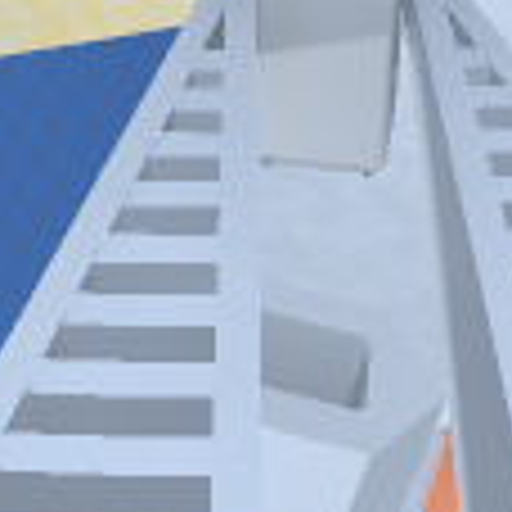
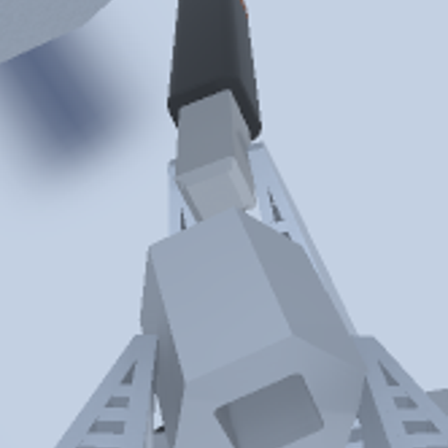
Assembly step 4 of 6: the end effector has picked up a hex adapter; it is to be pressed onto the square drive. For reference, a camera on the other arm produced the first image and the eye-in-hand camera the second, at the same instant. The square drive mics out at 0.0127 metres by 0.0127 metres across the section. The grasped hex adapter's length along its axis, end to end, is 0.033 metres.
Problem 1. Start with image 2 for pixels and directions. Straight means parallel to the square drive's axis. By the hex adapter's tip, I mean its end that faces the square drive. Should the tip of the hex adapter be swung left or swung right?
It should be swung right.

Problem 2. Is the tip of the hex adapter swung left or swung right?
It's swung left.

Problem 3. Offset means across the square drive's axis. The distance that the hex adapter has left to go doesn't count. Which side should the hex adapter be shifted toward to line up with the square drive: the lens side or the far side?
the lens side

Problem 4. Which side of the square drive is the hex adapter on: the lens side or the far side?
the far side

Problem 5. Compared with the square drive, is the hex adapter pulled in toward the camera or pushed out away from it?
Pushed out
